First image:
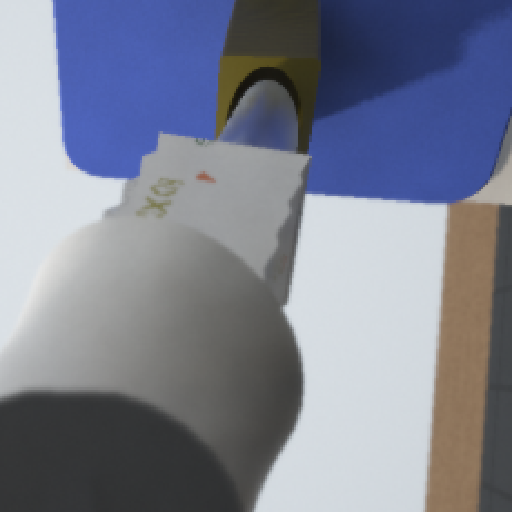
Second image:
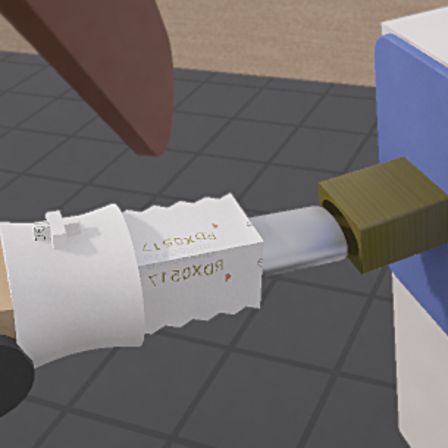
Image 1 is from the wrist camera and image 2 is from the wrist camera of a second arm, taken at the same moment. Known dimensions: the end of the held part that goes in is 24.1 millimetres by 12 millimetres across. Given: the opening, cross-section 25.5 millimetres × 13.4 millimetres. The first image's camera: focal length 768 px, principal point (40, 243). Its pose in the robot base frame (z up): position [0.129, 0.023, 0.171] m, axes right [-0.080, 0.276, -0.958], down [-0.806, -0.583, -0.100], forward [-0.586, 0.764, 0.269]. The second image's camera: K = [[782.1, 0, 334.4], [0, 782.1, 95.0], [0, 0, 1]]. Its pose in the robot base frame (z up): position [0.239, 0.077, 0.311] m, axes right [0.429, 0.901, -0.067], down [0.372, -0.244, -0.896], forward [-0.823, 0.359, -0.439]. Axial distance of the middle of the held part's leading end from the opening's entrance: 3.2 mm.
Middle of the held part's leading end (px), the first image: (264, 140)
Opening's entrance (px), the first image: (262, 132)
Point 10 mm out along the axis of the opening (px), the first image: (259, 159)
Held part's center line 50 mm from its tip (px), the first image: (181, 311)
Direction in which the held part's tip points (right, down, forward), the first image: [0.43, -0.55, 0.72]
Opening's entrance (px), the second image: (339, 227)
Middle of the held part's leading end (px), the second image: (330, 231)
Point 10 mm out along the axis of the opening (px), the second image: (309, 237)
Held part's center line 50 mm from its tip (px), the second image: (165, 264)
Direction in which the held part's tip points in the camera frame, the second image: [0.89, -0.10, 0.44]
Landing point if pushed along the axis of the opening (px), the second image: (339, 228)
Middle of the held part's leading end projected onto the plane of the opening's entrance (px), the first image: (265, 132)
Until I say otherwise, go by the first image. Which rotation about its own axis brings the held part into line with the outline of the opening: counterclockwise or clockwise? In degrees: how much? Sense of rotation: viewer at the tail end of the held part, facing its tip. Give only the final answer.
Counterclockwise, 1°
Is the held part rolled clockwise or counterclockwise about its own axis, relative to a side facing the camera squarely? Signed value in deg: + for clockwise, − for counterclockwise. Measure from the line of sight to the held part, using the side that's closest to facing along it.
-17
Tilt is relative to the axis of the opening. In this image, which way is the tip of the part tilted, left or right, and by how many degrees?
Right, 9 degrees
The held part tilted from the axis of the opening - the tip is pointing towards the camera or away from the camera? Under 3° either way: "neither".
neither
